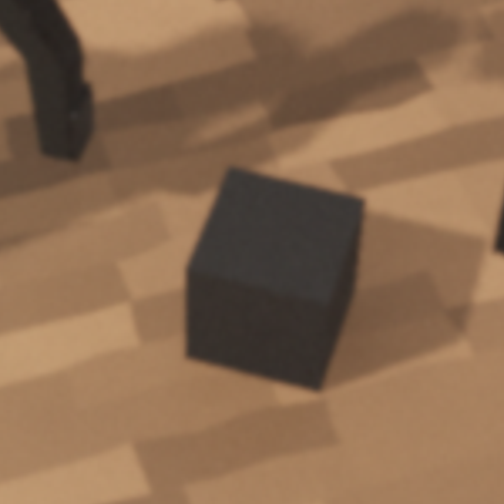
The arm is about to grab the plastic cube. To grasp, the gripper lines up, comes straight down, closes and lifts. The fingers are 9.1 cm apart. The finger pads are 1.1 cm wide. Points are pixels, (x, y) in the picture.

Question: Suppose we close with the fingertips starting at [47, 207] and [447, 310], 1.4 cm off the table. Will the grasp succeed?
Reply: Yes
